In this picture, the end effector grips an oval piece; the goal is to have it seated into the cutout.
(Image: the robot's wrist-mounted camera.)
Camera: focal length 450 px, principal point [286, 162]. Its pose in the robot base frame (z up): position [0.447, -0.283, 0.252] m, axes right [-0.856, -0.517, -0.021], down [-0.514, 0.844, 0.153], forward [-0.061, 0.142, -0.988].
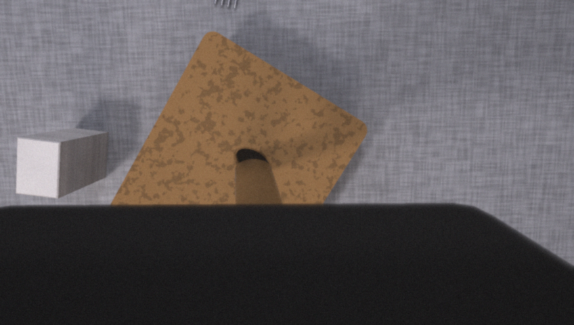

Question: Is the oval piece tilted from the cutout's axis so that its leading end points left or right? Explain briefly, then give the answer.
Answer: Leading end at [253, 169]
30 mm back along its center line: [256, 189]
If it were straight, that would be at [245, 181]
The difference has a component of 10.5 px right
At about 2.53 px/mm, that's 10.5 / 2.53 = 4.2 mm
Its rear end leans asin(4.2 / 30) = 8° that way, so its leading end points left
Final answer: Left
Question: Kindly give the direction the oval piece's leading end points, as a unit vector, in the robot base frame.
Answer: [0.17, -0.01, -0.99]
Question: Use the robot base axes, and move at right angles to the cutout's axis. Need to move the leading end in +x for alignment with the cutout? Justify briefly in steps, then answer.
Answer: Move right ≈ -0.9 mm, along [-0.86, -0.52, 0.00]
Move down in the image ≈ -2.0 mm, along [-0.52, 0.86, 0.00]
x: -0.9 × -0.86 + -2.0 × -0.52 = 1.8 mm
Final answer: Yes
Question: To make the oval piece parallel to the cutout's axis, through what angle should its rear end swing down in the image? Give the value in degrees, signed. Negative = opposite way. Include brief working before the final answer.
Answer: Leading end at [253, 169]
30 mm back along its center line: [256, 189]
If it were straight, that would be at [245, 181]
The difference has a component of 7.3 px down in the image
At about 2.49 px/mm, that's 7.3 / 2.49 = 2.9 mm
Its rear end leans asin(2.9 / 30) = 6° that way, so its leading end points up in the image
Final answer: -6
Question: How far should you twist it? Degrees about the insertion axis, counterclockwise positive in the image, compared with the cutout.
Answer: -32
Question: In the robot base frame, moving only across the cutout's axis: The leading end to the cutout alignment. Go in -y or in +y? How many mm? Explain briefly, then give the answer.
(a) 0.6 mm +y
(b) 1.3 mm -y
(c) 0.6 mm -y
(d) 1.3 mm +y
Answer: Move right ≈ -0.9 mm, along [-0.86, -0.52, 0.00]
Move down in the image ≈ -2.0 mm, along [-0.52, 0.86, 0.00]
y: -0.9 × -0.52 + -2.0 × 0.86 = -1.3 mm
Final answer: b
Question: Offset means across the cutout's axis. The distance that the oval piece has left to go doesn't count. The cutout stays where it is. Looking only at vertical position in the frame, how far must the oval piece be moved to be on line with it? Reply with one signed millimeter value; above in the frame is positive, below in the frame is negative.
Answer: +2.0 mm
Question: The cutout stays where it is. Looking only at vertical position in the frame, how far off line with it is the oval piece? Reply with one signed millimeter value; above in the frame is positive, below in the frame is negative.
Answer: -2.0 mm
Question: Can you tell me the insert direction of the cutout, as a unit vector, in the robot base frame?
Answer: [0.00, 0.00, -1.00]
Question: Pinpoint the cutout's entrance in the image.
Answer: [252, 162]
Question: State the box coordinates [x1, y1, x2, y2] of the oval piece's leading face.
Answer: [235, 159, 271, 179]
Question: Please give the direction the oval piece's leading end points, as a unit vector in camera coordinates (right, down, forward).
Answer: [-0.12, -0.25, 0.96]
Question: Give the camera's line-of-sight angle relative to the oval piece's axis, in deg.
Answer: 15
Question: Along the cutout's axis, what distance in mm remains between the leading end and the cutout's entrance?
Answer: Unclear from nearly end-on: roughly 0 to 17 mm. A side view would settle it.
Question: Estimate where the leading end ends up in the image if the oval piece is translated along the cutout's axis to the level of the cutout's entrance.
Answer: [254, 166]
